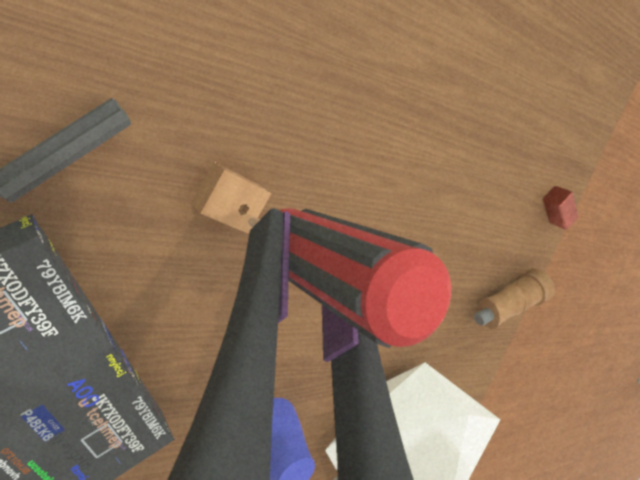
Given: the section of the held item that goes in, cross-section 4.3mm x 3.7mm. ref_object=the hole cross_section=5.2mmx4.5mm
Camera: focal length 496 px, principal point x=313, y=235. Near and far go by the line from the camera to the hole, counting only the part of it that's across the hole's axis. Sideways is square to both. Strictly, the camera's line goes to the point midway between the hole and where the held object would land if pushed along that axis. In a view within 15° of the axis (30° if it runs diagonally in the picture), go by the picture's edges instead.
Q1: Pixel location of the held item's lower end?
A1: x=252, y=221
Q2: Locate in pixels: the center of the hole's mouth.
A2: x=244, y=209
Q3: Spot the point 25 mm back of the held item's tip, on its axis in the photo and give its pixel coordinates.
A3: x=271, y=230
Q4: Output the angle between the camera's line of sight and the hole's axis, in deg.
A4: 33
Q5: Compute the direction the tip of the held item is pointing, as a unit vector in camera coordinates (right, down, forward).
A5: [-0.39, -0.16, 0.91]
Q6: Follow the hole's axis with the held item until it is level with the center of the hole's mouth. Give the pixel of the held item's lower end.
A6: x=242, y=212
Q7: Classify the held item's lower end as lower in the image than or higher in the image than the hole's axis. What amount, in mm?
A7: 1.5 mm lower
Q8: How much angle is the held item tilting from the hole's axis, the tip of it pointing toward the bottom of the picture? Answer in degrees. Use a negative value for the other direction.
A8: 5
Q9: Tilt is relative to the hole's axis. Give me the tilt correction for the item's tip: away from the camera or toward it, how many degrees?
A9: Toward the camera, 17°
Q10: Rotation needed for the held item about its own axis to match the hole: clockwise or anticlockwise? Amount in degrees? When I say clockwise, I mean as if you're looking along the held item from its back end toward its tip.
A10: Can't tell exactly from this view: probably between 6° clockwise and 22° anticlockwise. I'd look again from closer, or from another side.
